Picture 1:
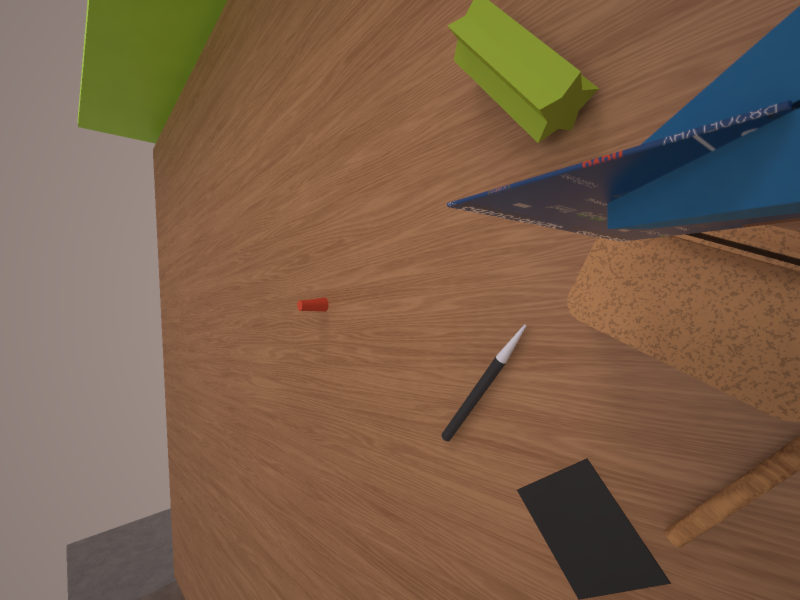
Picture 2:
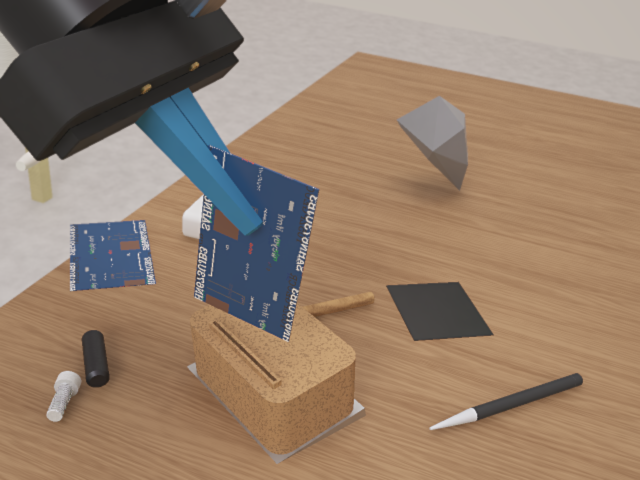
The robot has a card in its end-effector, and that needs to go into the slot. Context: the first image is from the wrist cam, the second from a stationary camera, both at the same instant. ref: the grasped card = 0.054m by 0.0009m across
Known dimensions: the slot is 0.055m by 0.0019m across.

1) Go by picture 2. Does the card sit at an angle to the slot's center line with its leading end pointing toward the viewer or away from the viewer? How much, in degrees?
1° away
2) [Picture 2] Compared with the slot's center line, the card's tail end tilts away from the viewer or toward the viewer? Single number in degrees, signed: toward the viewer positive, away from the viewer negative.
1
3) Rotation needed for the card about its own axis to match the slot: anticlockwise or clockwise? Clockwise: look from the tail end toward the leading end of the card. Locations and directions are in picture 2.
clockwise
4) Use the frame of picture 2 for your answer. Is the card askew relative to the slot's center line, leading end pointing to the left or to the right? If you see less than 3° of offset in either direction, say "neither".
left
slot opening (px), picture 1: (721,241)
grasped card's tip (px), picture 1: (716,229)
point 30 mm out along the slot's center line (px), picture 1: (711,222)
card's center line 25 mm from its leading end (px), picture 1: (687,218)
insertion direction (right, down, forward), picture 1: [0.70, 0.07, 0.71]
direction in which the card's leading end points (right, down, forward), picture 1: [0.81, 0.00, 0.59]
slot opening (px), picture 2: (243,349)
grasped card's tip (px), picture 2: (240,318)
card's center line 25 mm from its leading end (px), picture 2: (246,279)
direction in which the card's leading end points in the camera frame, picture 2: [-0.17, 0.81, 0.57]
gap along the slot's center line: 20 mm
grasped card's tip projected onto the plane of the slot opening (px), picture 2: (242,349)
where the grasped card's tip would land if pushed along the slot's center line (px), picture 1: (722,241)
